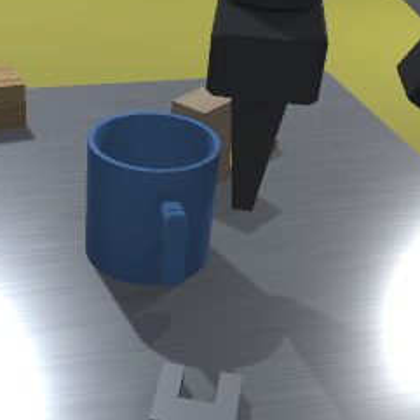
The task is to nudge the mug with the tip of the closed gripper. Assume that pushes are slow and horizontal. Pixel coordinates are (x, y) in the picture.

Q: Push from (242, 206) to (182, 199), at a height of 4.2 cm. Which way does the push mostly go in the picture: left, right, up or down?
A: left

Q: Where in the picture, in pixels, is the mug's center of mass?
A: (151, 210)

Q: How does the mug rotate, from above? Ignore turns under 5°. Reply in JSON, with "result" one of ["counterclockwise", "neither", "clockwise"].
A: {"result": "neither"}
